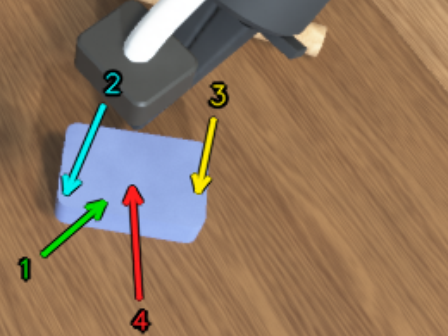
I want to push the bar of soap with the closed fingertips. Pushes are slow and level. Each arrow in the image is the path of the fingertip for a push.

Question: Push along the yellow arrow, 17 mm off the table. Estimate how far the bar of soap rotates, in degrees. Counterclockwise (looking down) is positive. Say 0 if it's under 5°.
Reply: -21

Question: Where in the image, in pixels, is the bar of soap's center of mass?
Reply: (131, 182)
